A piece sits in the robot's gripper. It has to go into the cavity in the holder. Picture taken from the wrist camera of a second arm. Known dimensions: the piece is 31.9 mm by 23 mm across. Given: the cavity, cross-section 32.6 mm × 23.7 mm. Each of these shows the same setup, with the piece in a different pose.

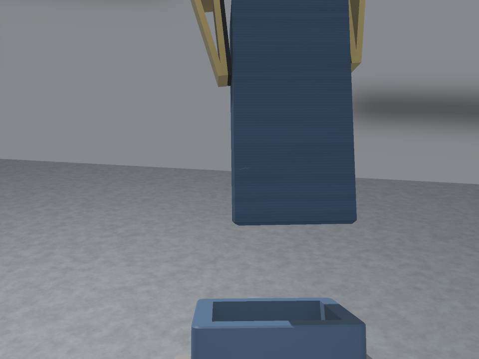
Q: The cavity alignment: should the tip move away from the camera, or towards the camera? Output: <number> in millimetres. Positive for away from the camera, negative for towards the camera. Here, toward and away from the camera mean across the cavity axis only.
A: -2.8
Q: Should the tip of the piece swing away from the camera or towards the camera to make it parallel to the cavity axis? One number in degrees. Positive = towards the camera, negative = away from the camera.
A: -0.1
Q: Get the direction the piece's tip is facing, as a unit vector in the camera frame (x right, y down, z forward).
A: [0.02, 1.00, -0.08]

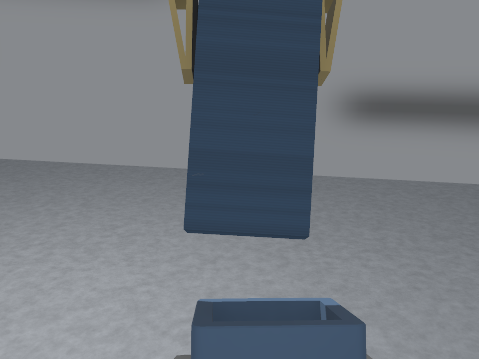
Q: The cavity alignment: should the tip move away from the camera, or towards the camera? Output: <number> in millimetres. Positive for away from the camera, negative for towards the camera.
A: 0.8
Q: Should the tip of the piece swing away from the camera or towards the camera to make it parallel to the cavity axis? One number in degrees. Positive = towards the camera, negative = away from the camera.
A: 2.5
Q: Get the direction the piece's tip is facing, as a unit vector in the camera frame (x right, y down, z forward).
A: [-0.06, 1.00, -0.04]

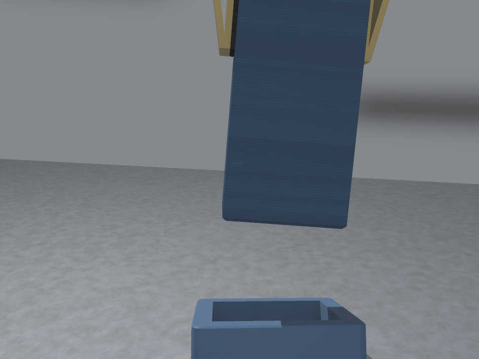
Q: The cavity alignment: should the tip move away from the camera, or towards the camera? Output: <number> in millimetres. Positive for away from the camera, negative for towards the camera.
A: 0.0
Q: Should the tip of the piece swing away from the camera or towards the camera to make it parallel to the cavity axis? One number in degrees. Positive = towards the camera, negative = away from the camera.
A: 9.5
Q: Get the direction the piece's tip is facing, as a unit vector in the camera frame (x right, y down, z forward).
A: [-0.08, 0.99, 0.09]

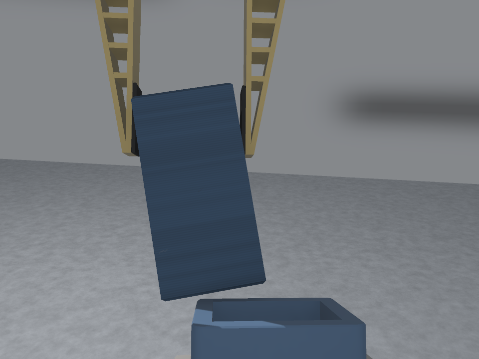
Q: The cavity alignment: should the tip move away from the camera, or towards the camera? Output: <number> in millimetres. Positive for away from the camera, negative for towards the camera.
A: -21.2
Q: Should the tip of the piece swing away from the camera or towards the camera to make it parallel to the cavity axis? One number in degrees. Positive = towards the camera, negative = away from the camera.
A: 0.2
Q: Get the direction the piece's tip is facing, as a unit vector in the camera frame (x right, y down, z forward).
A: [0.17, 0.98, -0.08]

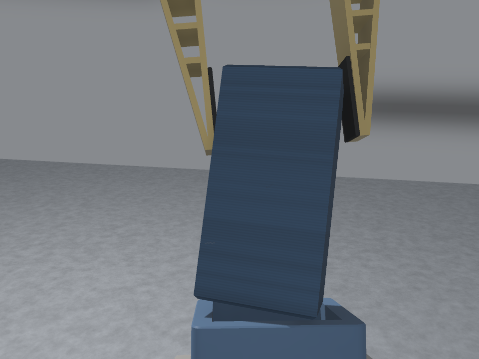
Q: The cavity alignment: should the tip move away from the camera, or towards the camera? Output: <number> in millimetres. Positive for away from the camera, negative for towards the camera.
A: 0.4
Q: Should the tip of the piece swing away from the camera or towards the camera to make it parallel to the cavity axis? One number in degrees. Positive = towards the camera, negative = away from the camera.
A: -0.5
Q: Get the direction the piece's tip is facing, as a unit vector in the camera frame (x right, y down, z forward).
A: [-0.12, 0.99, -0.08]

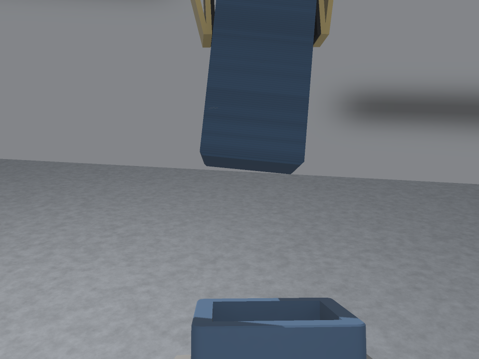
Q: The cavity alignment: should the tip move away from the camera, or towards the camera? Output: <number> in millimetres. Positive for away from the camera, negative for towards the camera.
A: -18.9
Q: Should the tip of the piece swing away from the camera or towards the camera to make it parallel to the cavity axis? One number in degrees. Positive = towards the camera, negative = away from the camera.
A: -2.9
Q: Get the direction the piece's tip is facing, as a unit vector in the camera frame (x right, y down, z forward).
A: [-0.09, 0.99, -0.13]
